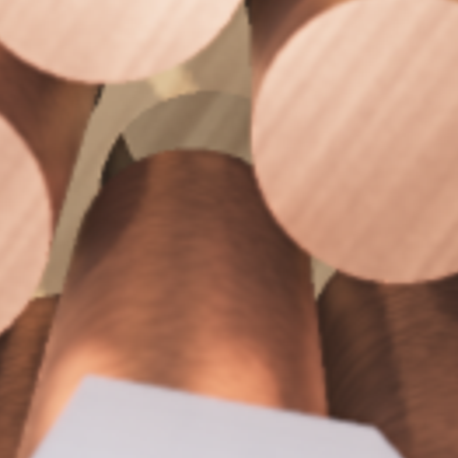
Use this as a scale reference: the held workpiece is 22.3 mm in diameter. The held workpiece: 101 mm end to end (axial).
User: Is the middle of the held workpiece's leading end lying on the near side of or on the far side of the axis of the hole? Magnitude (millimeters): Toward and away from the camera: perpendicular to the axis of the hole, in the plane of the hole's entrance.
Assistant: 0.4 mm to the near side

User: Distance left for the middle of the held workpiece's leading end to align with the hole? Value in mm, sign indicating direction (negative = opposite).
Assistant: -1.2

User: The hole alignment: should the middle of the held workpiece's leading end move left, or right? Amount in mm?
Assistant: 1.2 mm right

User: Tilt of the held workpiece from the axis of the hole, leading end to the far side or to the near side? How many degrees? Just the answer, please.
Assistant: 0°

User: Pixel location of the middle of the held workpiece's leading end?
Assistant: [192, 263]

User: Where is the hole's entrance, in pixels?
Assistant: [209, 199]

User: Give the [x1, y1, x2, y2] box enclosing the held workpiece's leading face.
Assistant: [74, 148, 310, 377]

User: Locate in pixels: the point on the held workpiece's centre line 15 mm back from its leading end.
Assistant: [188, 315]

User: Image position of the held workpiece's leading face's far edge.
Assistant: [184, 376]

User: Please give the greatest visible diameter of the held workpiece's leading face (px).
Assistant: 237

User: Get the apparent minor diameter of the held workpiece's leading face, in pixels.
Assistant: 227

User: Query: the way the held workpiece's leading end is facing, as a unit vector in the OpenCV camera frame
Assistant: [0.03, -0.15, 0.99]

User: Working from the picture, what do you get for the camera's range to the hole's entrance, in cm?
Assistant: 22.5 cm

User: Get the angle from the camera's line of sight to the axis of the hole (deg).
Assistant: 16

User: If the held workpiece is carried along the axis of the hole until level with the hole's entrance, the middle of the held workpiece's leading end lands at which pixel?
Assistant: [197, 194]

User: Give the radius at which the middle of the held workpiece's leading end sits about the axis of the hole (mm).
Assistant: 1.3
